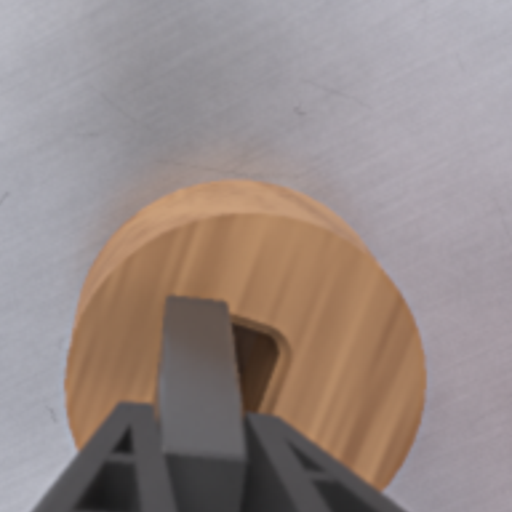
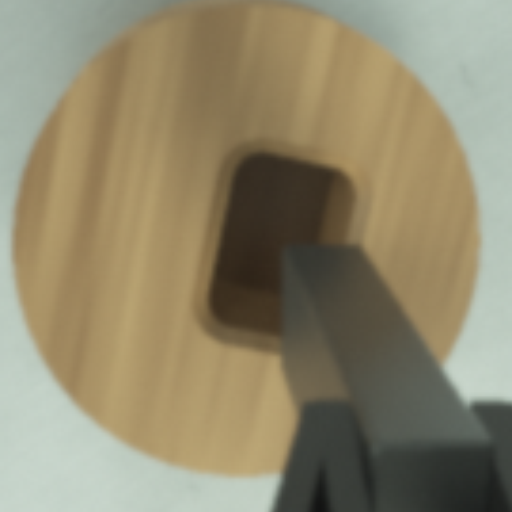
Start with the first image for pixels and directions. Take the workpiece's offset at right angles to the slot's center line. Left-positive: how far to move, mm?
-3.5 mm
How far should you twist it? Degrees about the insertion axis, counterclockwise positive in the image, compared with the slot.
-12
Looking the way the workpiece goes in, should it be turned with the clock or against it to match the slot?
With it
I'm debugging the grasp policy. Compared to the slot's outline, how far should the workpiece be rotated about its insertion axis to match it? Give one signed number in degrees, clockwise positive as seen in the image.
12°
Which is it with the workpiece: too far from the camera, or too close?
Too close to the camera, 8.9 mm.
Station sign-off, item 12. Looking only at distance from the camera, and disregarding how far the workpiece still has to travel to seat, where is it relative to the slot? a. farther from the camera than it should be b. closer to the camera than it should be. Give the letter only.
b
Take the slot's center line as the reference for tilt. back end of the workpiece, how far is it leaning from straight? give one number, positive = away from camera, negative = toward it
-2°
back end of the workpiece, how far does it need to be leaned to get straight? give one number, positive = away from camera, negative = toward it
+2°
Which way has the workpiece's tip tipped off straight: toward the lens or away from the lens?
Away from the lens, by 2°.
